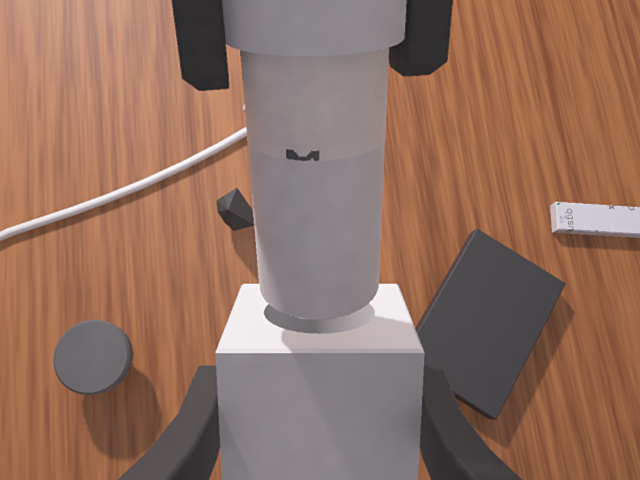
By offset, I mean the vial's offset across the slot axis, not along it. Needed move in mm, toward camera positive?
-10.9 mm
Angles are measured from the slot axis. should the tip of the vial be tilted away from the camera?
no
